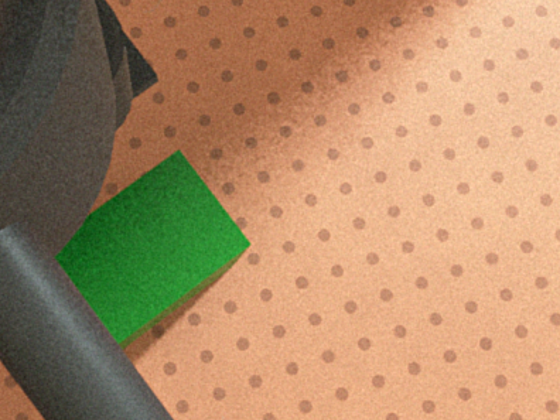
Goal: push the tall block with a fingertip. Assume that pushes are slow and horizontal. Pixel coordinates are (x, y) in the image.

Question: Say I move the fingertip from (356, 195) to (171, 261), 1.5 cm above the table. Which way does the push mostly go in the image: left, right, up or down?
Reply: left

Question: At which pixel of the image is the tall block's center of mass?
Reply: (142, 265)

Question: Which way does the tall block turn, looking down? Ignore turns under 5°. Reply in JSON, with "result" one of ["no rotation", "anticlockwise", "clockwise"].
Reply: {"result": "no rotation"}
